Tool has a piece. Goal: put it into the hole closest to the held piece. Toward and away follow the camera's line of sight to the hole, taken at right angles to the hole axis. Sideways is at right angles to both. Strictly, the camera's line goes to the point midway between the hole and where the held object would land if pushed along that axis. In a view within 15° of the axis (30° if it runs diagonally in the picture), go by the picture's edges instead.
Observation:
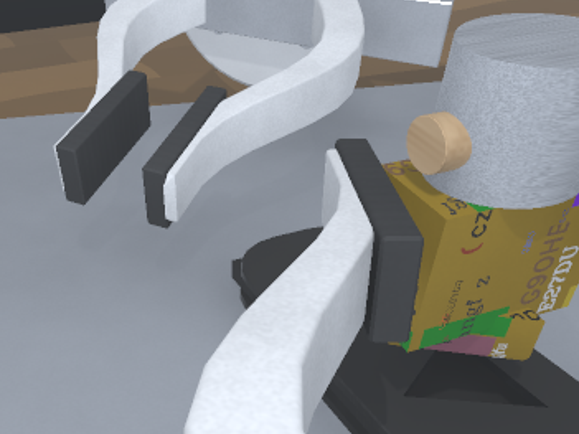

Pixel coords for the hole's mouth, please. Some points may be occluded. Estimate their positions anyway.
(465, 375)
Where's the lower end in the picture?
(449, 327)
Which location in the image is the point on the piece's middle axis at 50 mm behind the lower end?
(525, 101)
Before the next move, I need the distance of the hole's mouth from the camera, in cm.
15.9 cm
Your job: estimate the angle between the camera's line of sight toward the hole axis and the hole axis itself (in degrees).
52 degrees
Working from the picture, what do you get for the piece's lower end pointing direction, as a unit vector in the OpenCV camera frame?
[0.00, 0.80, 0.60]
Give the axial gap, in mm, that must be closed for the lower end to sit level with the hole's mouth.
8.7 mm
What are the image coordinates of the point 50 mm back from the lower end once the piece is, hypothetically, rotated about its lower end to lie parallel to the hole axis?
(503, 90)
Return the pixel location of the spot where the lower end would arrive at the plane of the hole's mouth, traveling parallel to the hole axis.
(441, 359)
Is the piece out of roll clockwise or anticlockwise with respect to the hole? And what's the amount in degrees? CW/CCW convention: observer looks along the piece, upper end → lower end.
Clockwise, 2 degrees
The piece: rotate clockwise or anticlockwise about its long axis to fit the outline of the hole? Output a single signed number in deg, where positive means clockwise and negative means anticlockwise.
-2
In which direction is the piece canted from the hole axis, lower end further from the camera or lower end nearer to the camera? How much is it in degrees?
Further, 4 degrees
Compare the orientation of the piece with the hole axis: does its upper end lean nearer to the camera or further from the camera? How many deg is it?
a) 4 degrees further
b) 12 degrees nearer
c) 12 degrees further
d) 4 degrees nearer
d
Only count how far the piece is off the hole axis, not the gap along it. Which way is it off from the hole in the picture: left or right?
Left
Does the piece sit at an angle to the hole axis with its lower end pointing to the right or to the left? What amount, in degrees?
Left, 4 degrees
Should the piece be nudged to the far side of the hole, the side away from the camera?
No
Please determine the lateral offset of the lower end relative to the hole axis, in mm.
5.9 mm
